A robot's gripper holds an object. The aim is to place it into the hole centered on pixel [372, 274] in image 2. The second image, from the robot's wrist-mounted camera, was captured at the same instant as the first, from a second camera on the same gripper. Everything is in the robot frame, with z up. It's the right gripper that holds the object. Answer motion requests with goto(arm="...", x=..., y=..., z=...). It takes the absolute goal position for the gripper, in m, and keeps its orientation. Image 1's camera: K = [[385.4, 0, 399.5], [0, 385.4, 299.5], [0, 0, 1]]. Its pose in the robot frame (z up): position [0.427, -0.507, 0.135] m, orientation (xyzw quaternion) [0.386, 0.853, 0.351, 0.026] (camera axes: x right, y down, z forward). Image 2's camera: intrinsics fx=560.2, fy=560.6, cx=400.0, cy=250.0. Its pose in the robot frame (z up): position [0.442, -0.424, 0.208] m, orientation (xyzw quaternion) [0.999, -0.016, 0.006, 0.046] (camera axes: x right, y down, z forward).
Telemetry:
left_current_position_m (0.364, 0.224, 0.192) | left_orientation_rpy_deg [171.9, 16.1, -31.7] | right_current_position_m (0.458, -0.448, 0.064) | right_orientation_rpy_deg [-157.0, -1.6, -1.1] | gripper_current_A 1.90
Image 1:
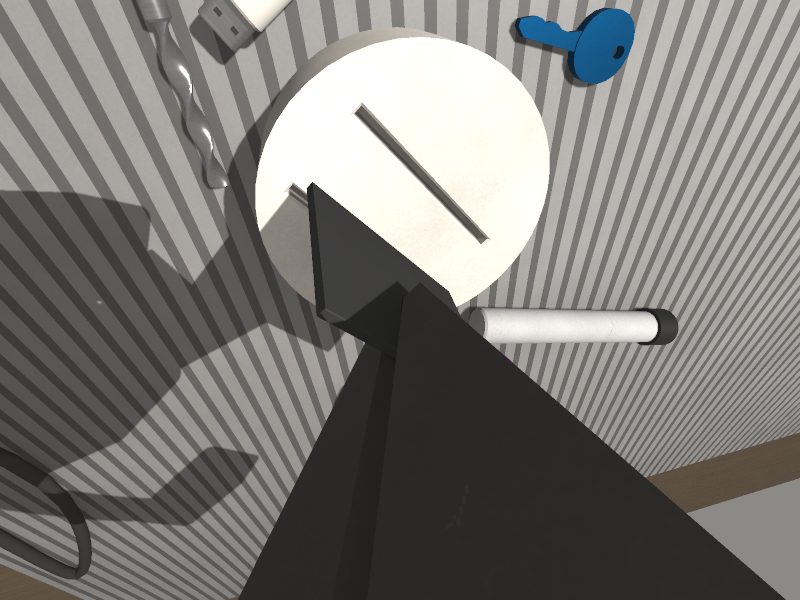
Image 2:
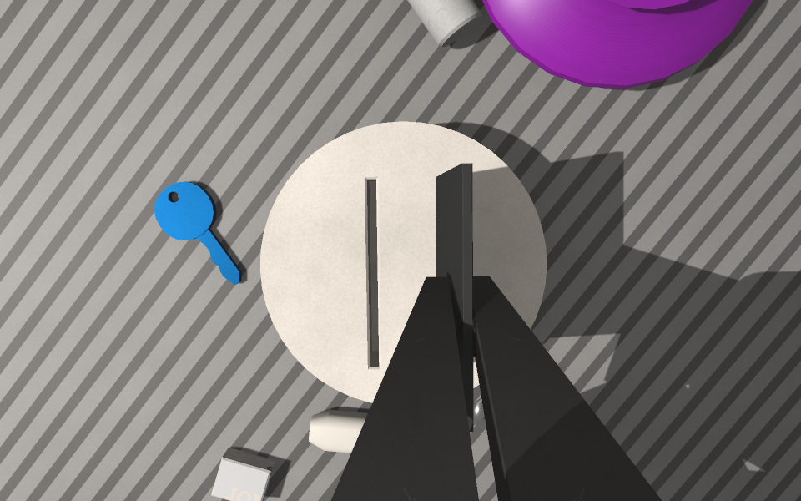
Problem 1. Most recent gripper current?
1.90 A

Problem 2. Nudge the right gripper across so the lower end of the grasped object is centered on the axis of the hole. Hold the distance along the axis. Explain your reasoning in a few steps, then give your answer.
Now at (0.458, -0.448, 0.064)
Move by (-0.021, 0.000, 0.000)
x: 0.458 - 0.021 = 0.437
y: -0.448 + 0.000 = -0.448
z: 0.064 + 0.000 = 0.064
Answer: goto(arm="right", x=0.437, y=-0.448, z=0.064)

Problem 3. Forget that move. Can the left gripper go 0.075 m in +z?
goto(arm="left", x=0.364, y=0.224, z=0.267)
